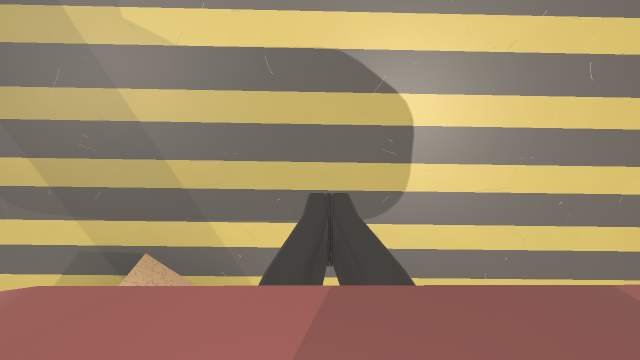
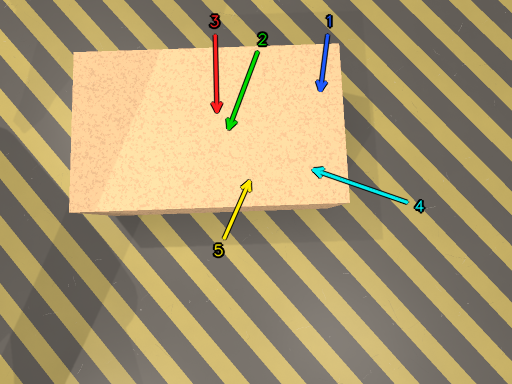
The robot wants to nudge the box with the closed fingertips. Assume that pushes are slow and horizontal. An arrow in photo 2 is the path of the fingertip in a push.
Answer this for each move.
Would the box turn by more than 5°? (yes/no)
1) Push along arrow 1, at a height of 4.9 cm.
yes
